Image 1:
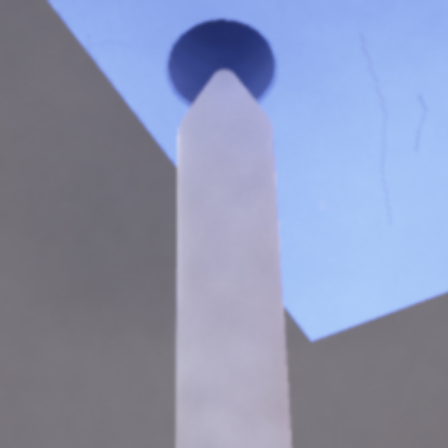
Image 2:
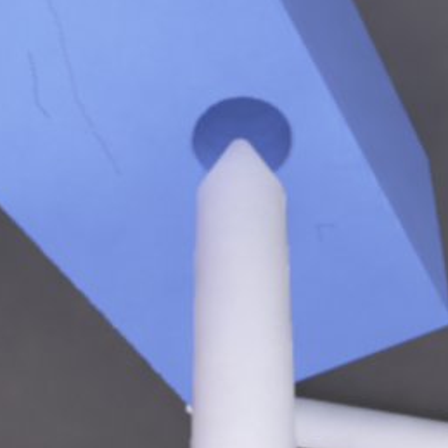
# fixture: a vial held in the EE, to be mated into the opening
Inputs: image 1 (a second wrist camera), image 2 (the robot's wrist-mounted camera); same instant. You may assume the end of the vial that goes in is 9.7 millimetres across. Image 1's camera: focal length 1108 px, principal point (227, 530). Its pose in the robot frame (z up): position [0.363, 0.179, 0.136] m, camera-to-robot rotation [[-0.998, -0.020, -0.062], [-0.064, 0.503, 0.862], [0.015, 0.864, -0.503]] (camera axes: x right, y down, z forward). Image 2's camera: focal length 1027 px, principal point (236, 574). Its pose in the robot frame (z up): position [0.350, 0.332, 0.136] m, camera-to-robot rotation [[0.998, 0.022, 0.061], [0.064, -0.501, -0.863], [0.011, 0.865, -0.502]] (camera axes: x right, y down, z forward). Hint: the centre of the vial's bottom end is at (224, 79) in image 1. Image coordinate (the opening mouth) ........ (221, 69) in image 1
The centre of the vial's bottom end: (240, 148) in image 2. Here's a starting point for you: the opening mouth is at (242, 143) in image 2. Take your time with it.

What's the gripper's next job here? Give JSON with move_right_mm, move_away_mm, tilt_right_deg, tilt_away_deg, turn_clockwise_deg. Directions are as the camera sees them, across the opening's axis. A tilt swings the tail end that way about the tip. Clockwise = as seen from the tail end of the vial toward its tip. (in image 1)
{"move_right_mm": -0.2, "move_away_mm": -0.3, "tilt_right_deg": 0, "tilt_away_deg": 0, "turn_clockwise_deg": 0}
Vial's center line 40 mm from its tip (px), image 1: (232, 382)
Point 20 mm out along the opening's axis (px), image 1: (224, 205)
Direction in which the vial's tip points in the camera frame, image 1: [-0.02, -0.86, 0.51]
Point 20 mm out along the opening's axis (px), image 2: (244, 270)
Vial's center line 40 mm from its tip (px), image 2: (243, 431)
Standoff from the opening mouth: 1.2 mm
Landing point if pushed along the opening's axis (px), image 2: (239, 141)
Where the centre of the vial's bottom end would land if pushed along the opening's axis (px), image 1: (224, 72)
